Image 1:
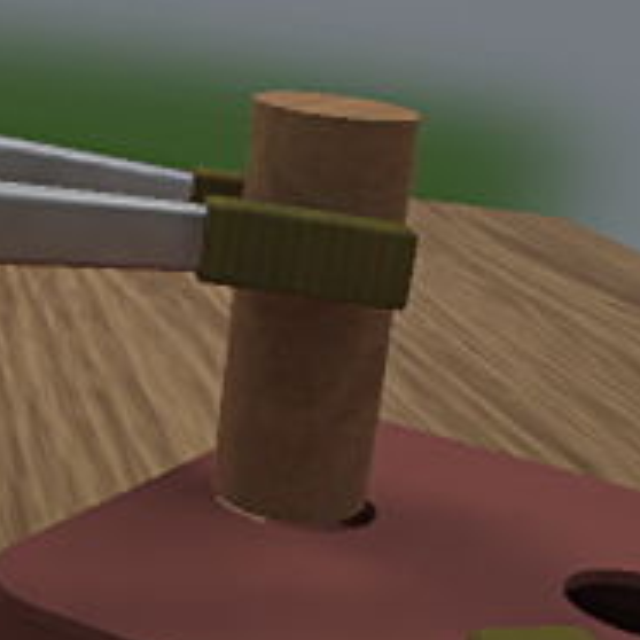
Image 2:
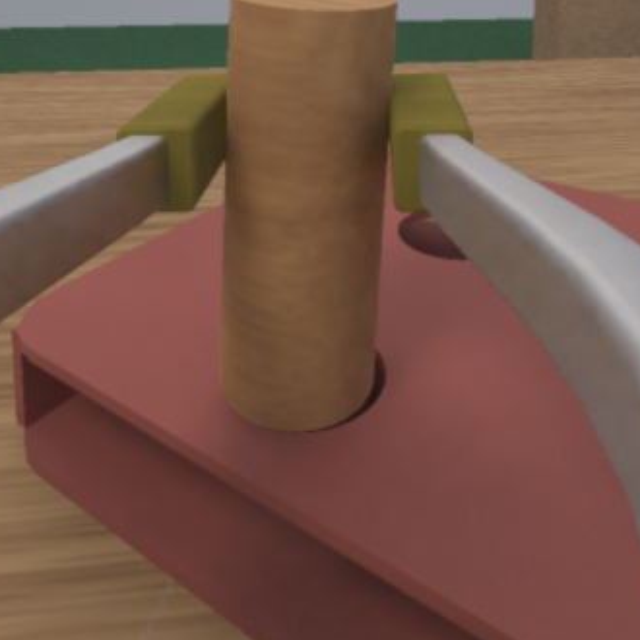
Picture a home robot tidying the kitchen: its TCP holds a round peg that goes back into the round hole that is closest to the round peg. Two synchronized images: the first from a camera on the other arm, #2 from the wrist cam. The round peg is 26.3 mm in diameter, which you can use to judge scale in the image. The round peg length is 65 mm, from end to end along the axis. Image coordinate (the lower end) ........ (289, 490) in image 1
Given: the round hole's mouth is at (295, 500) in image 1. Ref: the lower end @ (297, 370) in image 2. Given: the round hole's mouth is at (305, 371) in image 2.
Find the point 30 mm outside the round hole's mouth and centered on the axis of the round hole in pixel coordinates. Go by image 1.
(323, 328)

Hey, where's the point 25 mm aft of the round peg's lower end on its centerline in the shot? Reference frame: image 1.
(307, 350)

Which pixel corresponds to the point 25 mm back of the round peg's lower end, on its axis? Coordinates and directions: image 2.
(303, 234)

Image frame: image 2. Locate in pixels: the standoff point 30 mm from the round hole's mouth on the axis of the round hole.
(304, 205)

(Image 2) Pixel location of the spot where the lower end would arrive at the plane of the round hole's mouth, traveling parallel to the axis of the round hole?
(297, 375)

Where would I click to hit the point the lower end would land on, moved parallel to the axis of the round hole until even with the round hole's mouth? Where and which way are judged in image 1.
(288, 496)

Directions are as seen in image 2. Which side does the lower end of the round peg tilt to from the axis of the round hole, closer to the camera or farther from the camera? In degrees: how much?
2.7° farther

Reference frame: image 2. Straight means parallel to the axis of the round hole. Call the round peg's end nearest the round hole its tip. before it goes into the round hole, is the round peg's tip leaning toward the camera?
no

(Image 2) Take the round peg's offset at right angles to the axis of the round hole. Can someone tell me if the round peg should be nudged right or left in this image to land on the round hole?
It should be nudged right.

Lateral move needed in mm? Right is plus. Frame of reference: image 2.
1 mm

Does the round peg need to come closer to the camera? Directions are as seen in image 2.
No.

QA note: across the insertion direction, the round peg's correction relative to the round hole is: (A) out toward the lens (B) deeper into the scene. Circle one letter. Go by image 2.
B

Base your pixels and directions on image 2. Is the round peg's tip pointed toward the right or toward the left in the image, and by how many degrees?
Toward the left, 2.8°

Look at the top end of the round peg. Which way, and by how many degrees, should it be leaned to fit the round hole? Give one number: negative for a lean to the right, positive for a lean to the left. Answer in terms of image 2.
+2.8°

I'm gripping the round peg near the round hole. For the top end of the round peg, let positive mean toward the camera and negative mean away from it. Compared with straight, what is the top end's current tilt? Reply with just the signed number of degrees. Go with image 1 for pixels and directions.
3.4

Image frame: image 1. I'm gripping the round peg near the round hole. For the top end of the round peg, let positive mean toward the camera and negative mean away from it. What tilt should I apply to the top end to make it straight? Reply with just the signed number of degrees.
-3.4
